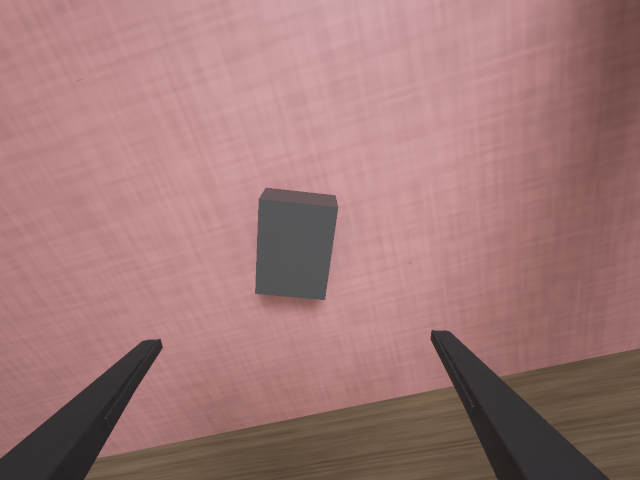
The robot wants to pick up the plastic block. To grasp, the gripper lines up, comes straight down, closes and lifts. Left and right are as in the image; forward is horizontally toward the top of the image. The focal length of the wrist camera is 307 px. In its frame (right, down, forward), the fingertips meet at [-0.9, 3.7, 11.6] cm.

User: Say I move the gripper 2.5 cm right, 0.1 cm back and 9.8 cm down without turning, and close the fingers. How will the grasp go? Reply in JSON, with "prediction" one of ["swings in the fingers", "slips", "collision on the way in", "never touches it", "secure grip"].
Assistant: {"prediction": "collision on the way in"}
